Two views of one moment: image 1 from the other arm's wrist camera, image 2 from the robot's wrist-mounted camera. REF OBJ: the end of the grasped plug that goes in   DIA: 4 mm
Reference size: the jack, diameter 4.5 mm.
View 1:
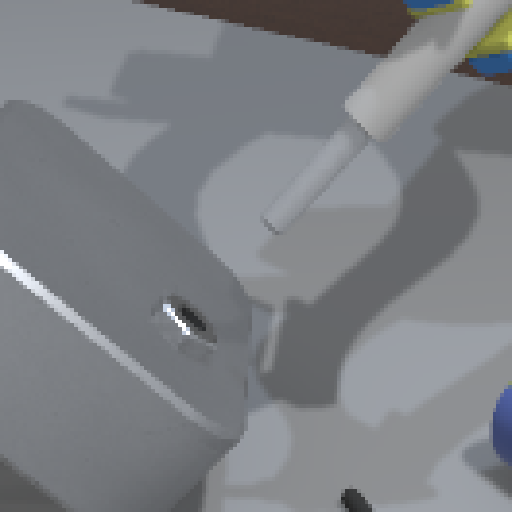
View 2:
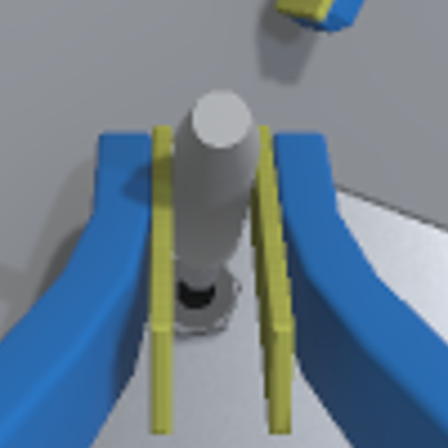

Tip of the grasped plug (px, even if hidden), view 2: (199, 272)
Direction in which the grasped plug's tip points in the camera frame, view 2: [-0.02, 0.25, 0.97]
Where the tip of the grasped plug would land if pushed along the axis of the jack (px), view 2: (197, 302)
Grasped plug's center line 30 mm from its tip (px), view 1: (431, 49)
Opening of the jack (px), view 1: (192, 318)
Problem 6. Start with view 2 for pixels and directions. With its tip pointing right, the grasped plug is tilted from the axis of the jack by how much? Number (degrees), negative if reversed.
-1
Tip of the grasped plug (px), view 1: (270, 226)
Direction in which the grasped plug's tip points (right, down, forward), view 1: [-0.66, 0.62, 0.42]
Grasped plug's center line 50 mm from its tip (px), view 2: (217, 146)
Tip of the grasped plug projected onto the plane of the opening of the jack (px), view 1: (189, 312)
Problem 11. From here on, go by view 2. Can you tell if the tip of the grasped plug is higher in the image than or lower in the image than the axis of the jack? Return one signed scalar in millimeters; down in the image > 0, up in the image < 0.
1.3
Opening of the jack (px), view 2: (195, 290)
